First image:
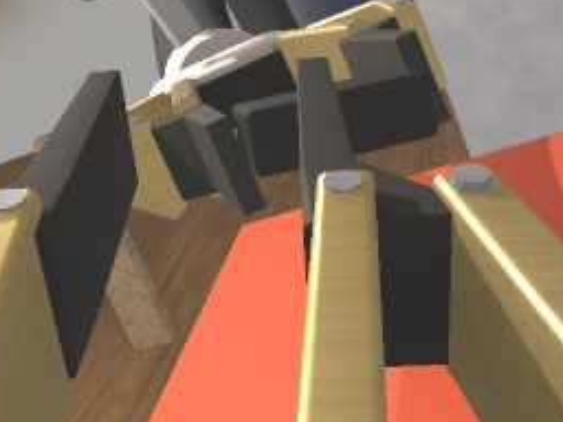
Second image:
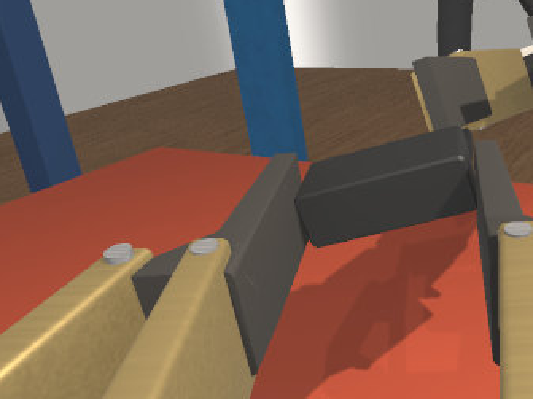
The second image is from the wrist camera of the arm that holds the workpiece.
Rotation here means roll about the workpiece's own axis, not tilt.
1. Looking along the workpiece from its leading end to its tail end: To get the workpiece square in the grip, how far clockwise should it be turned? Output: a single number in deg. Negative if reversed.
-12

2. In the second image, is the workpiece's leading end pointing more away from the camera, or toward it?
Away

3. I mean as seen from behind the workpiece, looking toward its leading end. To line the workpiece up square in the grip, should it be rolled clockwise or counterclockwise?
Clockwise

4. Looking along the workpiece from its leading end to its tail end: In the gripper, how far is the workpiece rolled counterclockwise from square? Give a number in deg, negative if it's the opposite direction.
-12
